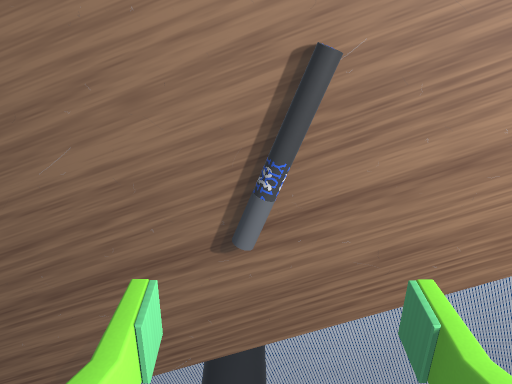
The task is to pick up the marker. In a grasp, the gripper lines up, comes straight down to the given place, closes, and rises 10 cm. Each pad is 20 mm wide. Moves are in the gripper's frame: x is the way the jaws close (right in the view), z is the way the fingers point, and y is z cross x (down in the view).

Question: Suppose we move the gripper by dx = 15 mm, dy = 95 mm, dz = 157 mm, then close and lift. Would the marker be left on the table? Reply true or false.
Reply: true

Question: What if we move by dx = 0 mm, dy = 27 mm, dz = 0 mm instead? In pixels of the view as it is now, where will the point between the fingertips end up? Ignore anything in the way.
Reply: (278, 372)
